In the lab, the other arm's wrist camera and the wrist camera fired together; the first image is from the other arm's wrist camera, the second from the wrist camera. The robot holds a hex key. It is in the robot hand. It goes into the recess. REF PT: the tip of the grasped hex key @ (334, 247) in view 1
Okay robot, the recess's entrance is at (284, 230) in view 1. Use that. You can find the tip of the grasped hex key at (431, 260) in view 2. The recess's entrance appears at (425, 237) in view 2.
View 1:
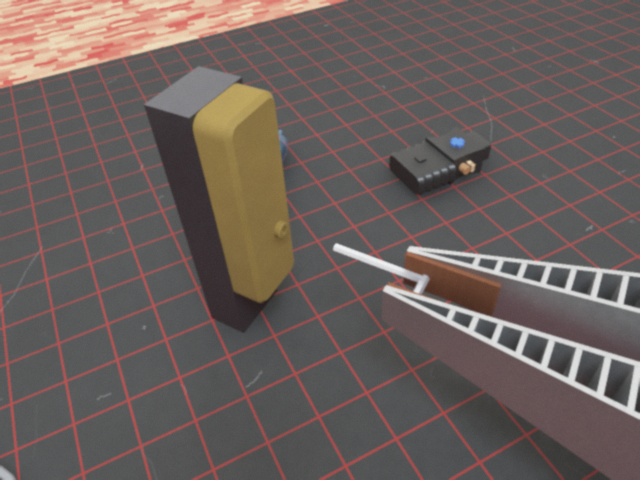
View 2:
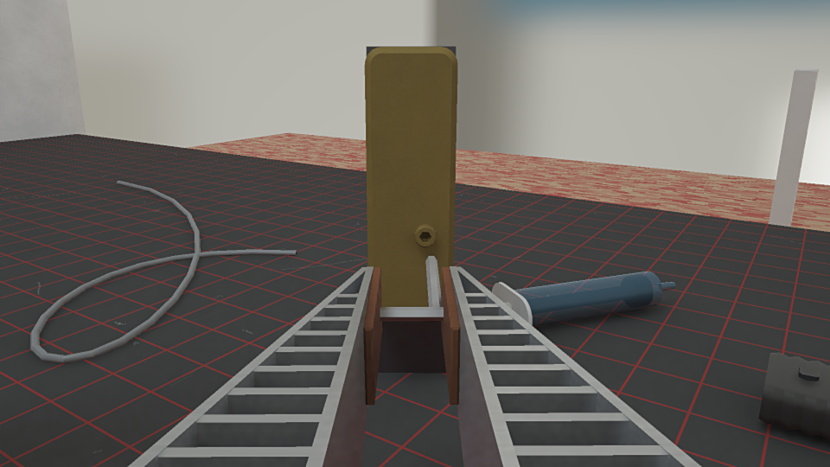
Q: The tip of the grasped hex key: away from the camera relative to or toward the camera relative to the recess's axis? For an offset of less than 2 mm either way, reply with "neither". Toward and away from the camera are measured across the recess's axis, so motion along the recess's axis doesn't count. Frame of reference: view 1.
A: neither

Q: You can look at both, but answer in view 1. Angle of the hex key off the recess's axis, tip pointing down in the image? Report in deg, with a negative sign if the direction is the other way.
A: 0

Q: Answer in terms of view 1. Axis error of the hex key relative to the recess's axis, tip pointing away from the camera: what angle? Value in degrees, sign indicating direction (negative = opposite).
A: 0

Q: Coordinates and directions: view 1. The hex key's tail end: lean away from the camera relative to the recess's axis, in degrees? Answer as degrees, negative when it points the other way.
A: 0
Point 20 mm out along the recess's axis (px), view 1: (328, 247)
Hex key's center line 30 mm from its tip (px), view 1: (408, 274)
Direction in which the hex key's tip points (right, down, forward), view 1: [-0.87, -0.33, 0.37]
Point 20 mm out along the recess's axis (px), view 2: (427, 257)
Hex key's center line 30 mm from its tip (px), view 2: (435, 303)
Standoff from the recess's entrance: 22.0 mm
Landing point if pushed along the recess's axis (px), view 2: (429, 237)
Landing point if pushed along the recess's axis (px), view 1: (285, 229)

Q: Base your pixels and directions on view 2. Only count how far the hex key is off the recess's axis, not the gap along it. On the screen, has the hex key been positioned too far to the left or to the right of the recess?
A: It has been positioned too far to the right.

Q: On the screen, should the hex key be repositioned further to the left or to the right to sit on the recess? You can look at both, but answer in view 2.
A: It should be repositioned further to the left.
